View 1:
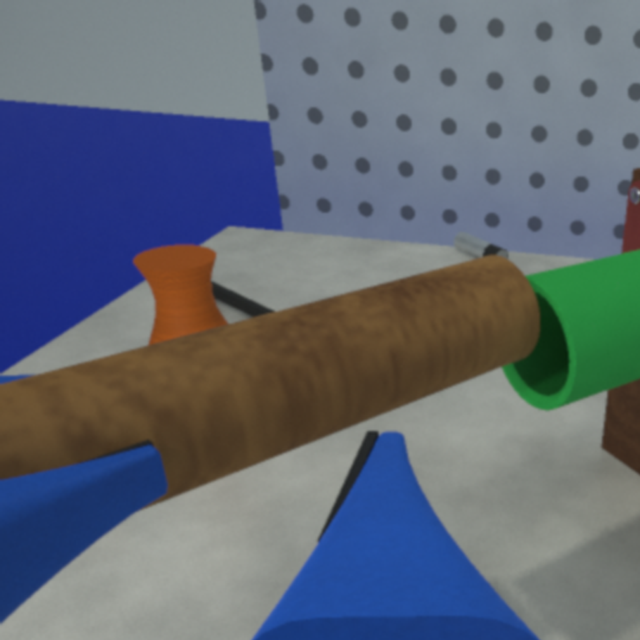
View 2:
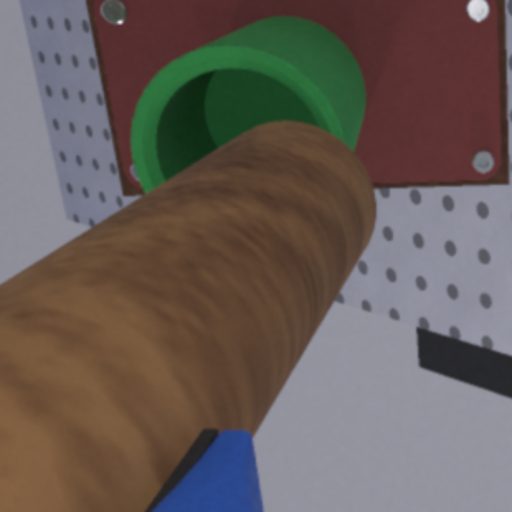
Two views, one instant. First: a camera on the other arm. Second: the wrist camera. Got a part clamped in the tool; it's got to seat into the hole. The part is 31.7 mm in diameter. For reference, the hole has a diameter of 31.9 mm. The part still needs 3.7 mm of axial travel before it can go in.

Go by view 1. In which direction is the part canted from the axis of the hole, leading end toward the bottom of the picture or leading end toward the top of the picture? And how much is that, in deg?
Up, 3°

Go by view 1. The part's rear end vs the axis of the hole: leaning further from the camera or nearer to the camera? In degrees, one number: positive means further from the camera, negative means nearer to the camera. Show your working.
If it were straight, the part would be seen about 57° from end-on
It's seen about 51° from end-on
Its rear end leans 57 - 51 = 6° nearer to the camera, so its leading end points further from the camera
Answer: -6

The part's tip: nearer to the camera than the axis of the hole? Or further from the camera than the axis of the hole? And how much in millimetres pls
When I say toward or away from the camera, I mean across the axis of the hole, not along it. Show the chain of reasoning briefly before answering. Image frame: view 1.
View 1: leading end at (501, 308), hole at (530, 345)
View 2: leading end at (295, 203), hole at (240, 155)
Let g be the gap along the axis, d the offset away from view 1's camera, and s the offset downward in view 1
s ≈ -12.5 mm
In view 1 it looks 5.0 mm out along the axis: 0.83 g + 0.56 d + 0.02 s = 5.0
In view 2 it looks 0.6 mm out along the axis: 0.25 g - 0.93 d - 0.26 s = 0.6
Solving: g = 3.7 mm, d = 3.9 mm
Answer: Further, 3.9 mm
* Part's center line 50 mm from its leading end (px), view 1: (354, 357)
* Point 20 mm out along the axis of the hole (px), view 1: (473, 362)
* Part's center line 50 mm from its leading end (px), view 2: (216, 285)
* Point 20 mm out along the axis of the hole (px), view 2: (222, 177)
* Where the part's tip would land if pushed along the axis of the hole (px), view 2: (297, 199)
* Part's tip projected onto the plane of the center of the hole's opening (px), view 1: (512, 306)
